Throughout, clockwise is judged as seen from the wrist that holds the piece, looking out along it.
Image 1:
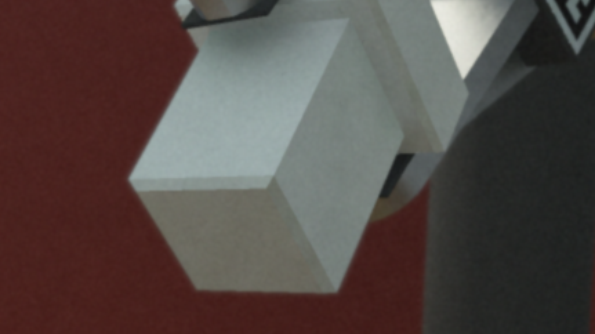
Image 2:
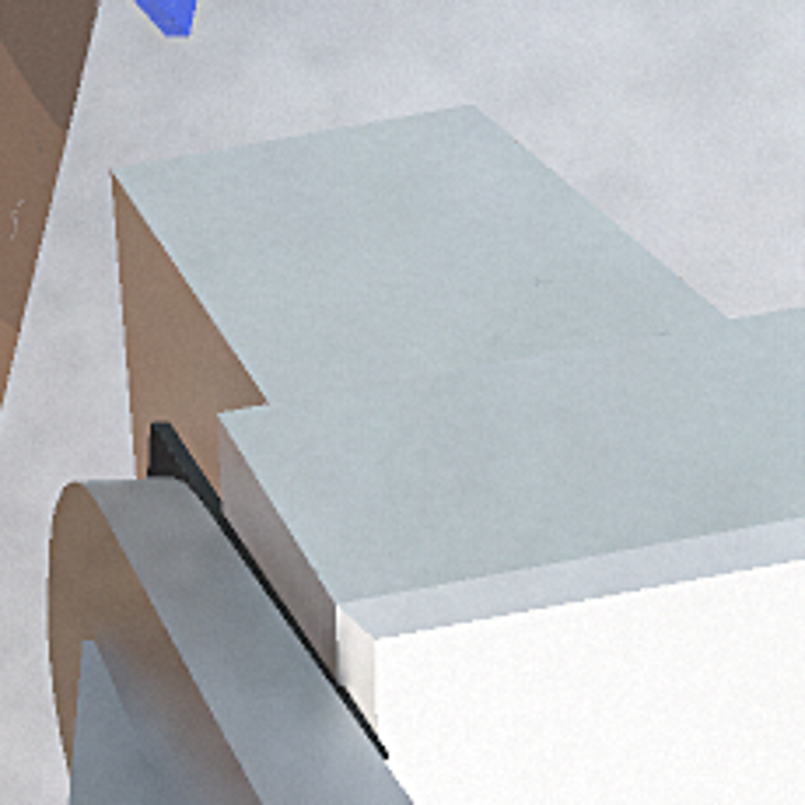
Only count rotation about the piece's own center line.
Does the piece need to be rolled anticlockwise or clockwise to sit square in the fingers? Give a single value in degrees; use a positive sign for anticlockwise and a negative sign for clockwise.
-9
